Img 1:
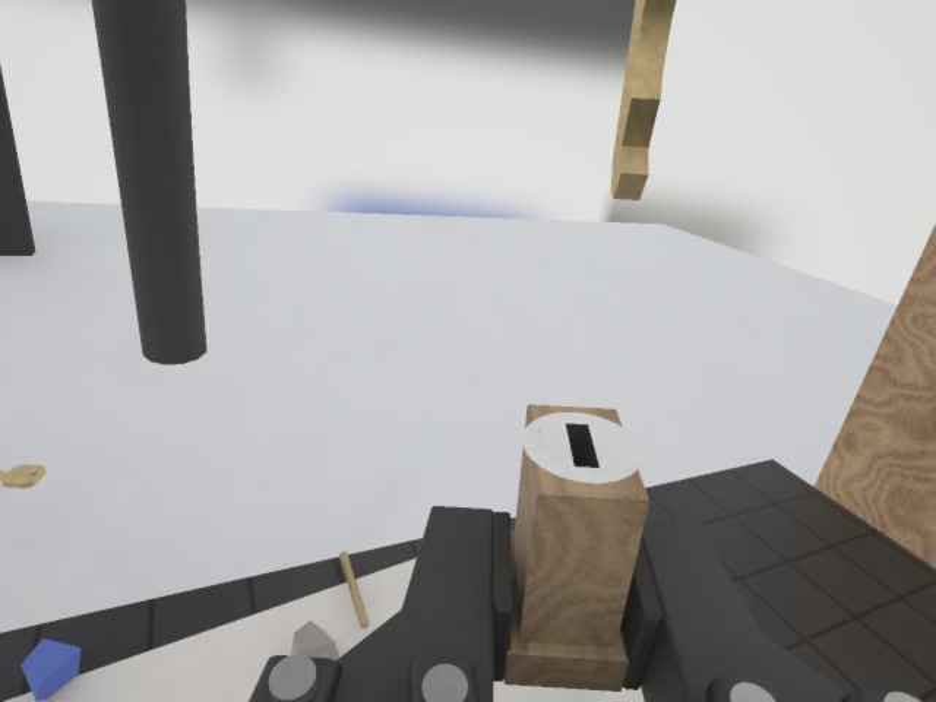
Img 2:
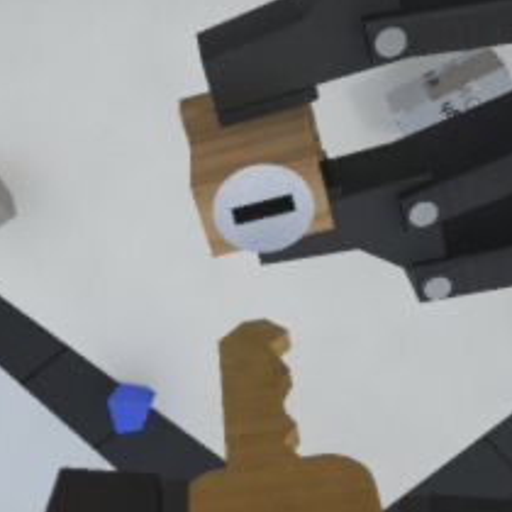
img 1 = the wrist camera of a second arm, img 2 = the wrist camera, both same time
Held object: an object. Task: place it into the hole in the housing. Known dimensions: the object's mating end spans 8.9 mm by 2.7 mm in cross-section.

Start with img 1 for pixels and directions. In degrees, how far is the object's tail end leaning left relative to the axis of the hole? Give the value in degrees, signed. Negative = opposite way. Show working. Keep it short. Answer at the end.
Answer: Leading end at (625, 197)
10 mm back along its center line: (641, 93)
If it were straight, that would be at (641, 93)
The difference has a component of 0.0 px right
At about 10.5 px/mm, that's 0.0 / 10.5 = 0.0 mm
Its tail end leans asin(0.0 / 10) = 0° that way
=> 0

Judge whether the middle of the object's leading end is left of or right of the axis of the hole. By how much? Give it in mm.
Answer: 0.5 mm right

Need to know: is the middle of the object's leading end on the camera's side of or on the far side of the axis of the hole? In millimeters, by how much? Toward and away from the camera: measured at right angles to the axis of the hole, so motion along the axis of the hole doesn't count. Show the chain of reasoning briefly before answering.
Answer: Img 1: leading end at (625, 197), hole at (581, 444)
Img 2: leading end at (255, 329), hole at (263, 209)
Let g be the gap along the axis, d the offset away from img 1's camera, and s the offset to the right in img 1
s ≈ 0.5 mm
In img 1 it looks 26.5 mm out along the axis: 0.83 g + 0.56 d = 26.5
In img 2 it looks -2.9 mm across the axis (right is positive): -0.99 d + 0.12 s = -2.9
Solving: g = 29.9 mm, d = 3.0 mm
=> 3.0 mm to the far side

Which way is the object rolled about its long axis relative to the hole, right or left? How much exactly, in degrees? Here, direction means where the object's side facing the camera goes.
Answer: 5 degrees left

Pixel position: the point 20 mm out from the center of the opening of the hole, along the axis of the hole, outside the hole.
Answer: (605, 294)

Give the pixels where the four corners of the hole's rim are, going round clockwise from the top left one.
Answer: (565, 423), (588, 424), (600, 468), (574, 467)

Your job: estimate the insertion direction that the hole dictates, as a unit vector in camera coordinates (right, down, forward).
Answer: [-0.04, 0.90, 0.44]

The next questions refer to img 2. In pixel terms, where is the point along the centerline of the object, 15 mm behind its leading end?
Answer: (266, 413)

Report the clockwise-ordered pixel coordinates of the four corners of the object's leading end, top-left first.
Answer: (242, 321), (264, 318), (268, 336), (246, 339)

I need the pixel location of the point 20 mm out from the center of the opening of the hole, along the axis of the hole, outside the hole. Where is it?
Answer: (274, 284)

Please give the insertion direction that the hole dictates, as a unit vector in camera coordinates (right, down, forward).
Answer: [0.04, -0.50, 0.87]

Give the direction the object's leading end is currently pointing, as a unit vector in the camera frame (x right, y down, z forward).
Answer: [0.03, -0.49, 0.87]

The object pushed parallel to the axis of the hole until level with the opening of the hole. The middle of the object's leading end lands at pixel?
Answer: (242, 207)

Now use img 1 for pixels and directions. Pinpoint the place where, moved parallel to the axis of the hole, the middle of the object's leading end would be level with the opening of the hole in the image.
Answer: (587, 432)
